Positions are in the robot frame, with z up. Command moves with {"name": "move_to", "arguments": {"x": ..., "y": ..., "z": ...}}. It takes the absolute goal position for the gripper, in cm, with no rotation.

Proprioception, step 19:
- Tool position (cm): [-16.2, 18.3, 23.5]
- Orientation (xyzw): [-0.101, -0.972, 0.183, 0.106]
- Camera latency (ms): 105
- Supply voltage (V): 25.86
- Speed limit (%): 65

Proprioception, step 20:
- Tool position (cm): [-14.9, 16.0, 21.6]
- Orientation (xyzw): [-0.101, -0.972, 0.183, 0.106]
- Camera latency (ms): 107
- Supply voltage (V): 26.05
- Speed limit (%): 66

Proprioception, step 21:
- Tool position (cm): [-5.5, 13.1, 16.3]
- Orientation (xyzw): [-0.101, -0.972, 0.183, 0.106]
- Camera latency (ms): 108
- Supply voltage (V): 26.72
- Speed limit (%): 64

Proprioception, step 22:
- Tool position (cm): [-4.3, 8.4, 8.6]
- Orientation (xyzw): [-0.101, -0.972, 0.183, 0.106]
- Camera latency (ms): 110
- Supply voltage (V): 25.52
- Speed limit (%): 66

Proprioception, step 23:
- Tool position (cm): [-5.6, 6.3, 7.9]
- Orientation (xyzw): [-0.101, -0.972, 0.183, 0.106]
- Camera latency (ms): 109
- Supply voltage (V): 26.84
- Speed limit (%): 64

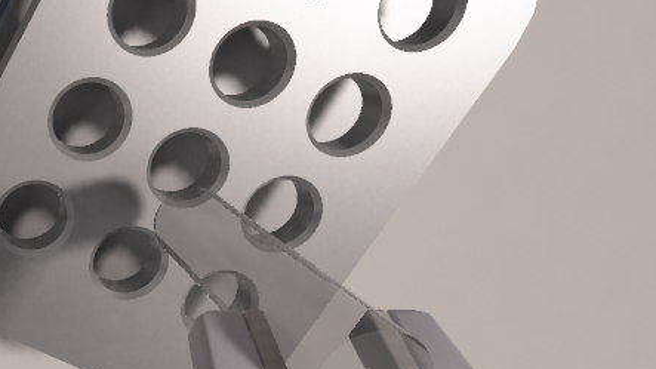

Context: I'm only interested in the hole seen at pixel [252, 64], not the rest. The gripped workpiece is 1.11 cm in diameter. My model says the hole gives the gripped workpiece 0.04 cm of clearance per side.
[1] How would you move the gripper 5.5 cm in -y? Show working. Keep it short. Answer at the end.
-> Now at [-5.6, 6.3, 7.9]
Move by [0.0, -5.5, 0.0]
x: -5.6 + 0.0 = -5.6
y: 6.3 - 5.5 = 0.8
z: 7.9 + 0.0 = 7.9
Answer: {"name": "move_to", "arguments": {"x": -5.6, "y": 0.8, "z": 7.9}}
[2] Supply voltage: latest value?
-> 26.84 V
